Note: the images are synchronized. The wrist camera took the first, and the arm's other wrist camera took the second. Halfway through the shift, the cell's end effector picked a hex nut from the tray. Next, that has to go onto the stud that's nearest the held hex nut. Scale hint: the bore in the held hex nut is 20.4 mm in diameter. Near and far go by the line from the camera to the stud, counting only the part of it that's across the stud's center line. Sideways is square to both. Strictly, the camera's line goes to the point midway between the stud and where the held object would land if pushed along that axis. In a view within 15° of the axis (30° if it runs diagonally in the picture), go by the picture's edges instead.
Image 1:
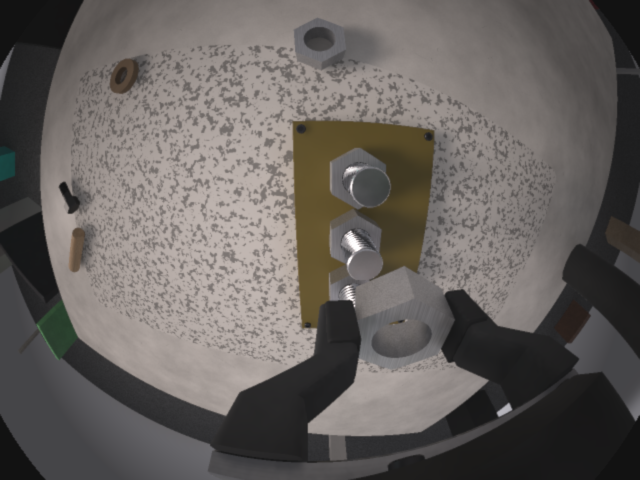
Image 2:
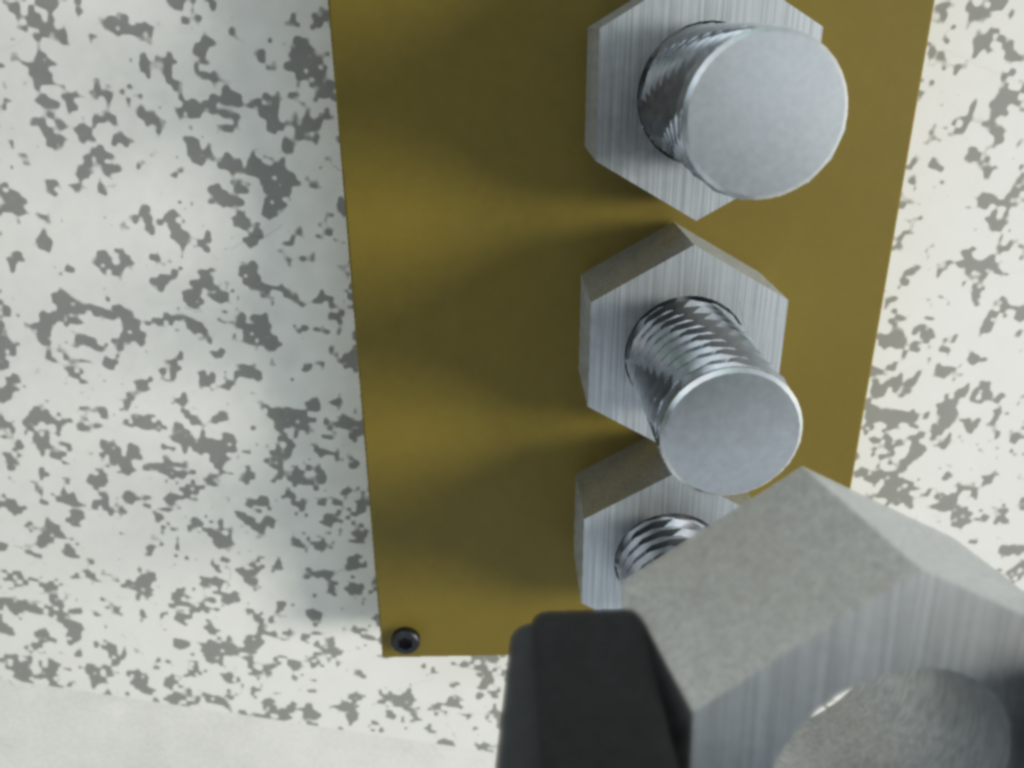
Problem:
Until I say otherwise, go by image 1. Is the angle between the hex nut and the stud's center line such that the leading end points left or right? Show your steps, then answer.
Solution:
Leading end at [395, 306]
10 mm back along its center line: [399, 325]
If it were straight, that would be at [403, 324]
The difference has a component of 4.7 px left
At about 2.86 px/mm, that's 4.7 / 2.86 = 1.6 mm
Its back end leans asin(1.6 / 10) = 9° that way, so its leading end points right
Final answer: right

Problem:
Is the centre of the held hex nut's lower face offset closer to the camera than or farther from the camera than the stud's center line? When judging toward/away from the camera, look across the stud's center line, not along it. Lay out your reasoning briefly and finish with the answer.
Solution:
Image 1: leading end at [395, 306], stud at [365, 266]
Image 2: leading end at [784, 642], stud at [732, 435]
Let g be the gap along the axis, d the offset away from image 1's camera, and s the offset to the right in image 1
s ≈ 5.3 mm
In image 1 it looks 18.9 mm out along the axis: 0.53 g + 0.85 d - 0.04 s = 18.9
In image 2 it looks 19.3 mm out along the axis: 0.51 g - 0.86 d - 0.08 s = 19.3
Solving: g = 37.3 mm, d = -0.8 mm
Final answer: closer
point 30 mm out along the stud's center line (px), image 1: [379, 301]
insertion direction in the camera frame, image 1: [-0.02, -0.39, 0.92]
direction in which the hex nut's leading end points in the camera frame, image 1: [0.13, -0.44, 0.89]
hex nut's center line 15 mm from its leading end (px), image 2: [874, 760]
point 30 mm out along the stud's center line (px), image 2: [808, 568]
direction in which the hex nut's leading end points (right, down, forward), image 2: [-0.17, -0.33, 0.93]
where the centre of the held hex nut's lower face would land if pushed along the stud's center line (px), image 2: [697, 455]
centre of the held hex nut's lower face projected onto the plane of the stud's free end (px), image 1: [374, 260]

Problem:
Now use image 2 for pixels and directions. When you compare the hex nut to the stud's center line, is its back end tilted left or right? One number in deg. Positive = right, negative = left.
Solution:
9

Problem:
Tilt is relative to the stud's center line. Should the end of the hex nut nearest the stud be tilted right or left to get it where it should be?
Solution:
right
